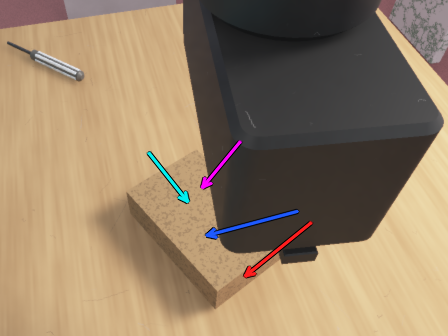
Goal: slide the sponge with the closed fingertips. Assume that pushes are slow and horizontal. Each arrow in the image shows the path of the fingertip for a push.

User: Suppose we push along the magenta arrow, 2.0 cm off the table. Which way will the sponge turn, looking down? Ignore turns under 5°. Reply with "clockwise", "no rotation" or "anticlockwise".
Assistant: anticlockwise
